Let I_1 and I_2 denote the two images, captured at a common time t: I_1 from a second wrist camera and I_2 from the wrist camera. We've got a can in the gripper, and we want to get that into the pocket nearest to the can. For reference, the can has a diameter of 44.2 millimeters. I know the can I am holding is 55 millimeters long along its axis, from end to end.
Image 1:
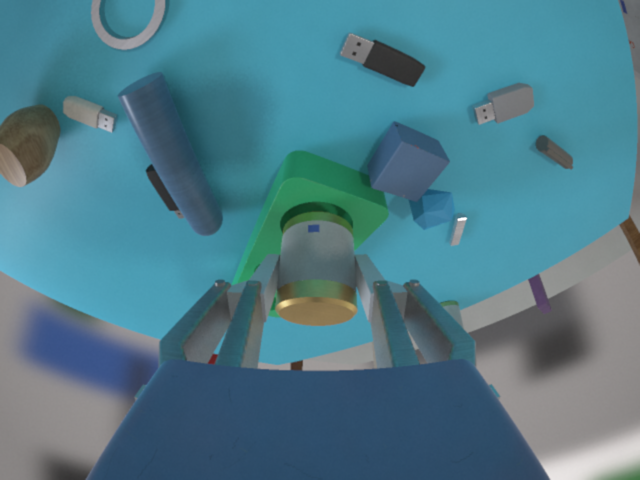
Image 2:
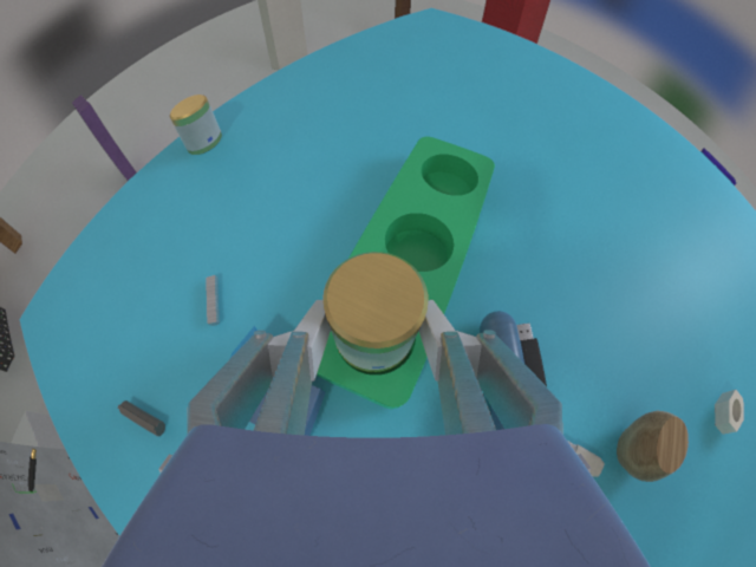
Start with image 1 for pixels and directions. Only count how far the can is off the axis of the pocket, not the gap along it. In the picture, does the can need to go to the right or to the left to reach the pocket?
It needs to go to the left.
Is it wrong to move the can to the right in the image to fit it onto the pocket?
Yes
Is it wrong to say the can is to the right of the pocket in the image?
No
